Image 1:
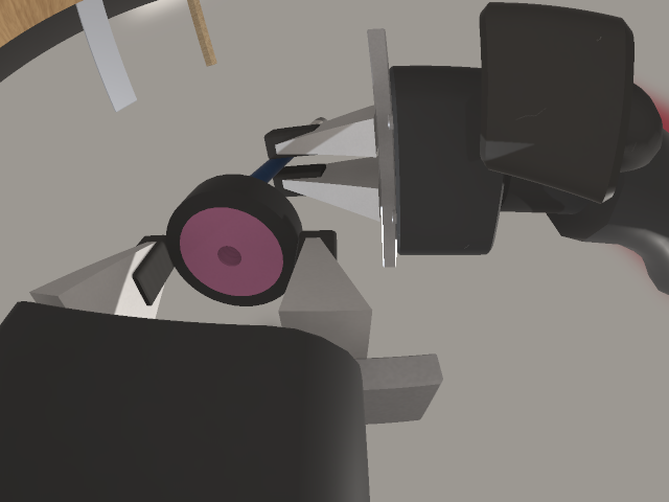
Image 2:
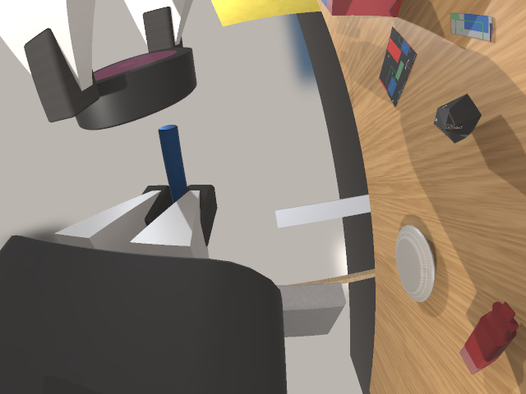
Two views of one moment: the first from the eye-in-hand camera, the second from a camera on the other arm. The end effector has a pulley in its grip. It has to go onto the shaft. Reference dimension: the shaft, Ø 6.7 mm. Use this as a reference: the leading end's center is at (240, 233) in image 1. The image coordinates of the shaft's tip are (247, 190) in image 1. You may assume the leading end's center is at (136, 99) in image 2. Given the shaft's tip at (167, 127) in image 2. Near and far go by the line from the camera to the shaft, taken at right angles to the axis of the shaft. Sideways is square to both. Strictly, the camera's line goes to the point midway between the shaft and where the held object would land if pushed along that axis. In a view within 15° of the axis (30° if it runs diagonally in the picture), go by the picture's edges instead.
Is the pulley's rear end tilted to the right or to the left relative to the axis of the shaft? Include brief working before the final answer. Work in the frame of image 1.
Leading end at (240, 233)
10 mm back along its center line: (231, 250)
If it were straight, that would be at (226, 250)
The difference has a component of 4.4 px to the right
At about 3.26 px/mm, that's 4.4 / 3.26 = 1.3 mm
Its rear end leans asin(1.3 / 10) = 7° that way, so its leading end points to the left
Answer: right
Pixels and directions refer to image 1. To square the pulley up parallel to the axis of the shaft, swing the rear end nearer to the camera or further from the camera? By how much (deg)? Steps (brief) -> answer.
Leading end at (240, 233)
10 mm back along its center line: (231, 250)
If it were straight, that would be at (226, 250)
The difference has a component of 3.2 px nearer to the camera
At about 2.23 px/mm, that's 3.2 / 2.23 = 1.4 mm
Its rear end leans asin(1.4 / 10) = 8° that way, so its leading end points further from the camera
Answer: further, 8°
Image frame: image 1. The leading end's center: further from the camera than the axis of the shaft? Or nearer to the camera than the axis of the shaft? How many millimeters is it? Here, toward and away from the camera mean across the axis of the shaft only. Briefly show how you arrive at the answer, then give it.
Image 1: leading end at (240, 233), shaft at (247, 190)
Image 2: leading end at (136, 99), shaft at (167, 127)
Let g be the gap along the axis, d the offset away from image 1's camera, and s the offset to the right in image 1
s ≈ 8.0 mm
In image 1 it looks 11.4 mm out along the axis: 0.59 g + 0.8 d - 0.05 s = 11.4
In image 2 it looks 11.5 mm out along the axis: 0.97 g + 0.23 d - 0.06 s = 11.5
Solving: g = 10.7 mm, d = 6.8 mm
Answer: further, 6.8 mm
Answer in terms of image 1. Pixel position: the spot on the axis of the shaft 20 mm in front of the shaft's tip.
(218, 219)
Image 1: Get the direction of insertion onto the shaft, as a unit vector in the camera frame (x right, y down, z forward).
[0.19, -0.57, 0.80]
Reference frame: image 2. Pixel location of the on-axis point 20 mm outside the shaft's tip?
(160, 67)
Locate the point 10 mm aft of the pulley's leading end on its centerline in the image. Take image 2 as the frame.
(129, 71)
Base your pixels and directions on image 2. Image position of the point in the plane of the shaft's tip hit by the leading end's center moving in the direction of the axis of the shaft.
(141, 129)
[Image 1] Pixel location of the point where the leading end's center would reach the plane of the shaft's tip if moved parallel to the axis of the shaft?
(253, 217)
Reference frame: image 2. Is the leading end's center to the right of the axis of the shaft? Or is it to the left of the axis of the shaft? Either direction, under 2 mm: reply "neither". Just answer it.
left
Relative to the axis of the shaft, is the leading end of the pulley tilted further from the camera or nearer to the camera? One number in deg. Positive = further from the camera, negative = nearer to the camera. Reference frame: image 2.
10
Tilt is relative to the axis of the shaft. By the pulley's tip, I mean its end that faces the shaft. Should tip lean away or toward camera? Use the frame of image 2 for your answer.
toward
